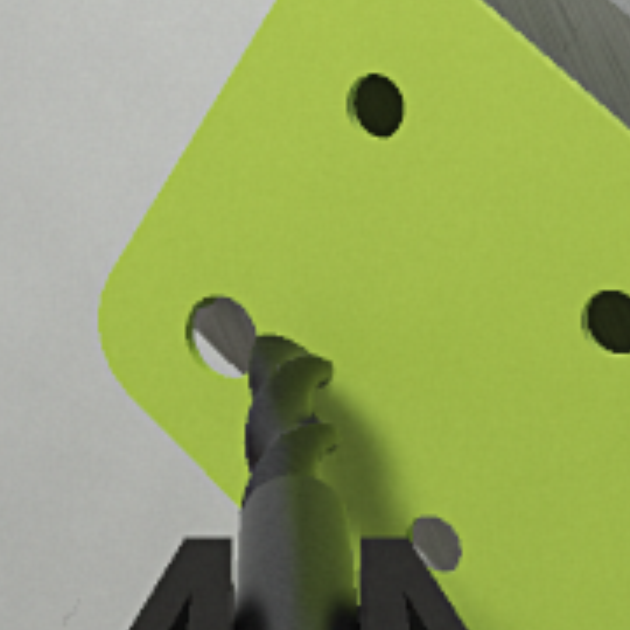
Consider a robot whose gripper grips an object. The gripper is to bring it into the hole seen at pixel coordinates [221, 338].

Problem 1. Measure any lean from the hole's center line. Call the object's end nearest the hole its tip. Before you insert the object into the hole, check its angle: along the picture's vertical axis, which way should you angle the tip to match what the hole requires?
Down
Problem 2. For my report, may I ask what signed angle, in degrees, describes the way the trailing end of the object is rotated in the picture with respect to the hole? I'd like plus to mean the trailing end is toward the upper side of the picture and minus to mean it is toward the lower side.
-14°
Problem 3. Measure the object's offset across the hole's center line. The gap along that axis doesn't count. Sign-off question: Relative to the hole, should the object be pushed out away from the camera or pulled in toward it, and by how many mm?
Out away from the camera, 14 mm
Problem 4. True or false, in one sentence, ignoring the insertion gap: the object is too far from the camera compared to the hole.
False, it is not too far from the camera.
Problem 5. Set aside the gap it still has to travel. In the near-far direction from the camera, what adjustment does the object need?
Move it farther from the camera.
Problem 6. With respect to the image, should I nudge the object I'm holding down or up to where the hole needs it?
up
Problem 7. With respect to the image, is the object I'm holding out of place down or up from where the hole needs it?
down
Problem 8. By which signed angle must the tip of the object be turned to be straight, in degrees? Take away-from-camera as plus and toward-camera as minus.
-30°
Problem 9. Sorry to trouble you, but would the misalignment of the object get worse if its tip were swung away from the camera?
Yes
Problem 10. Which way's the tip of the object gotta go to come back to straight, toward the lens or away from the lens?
Toward
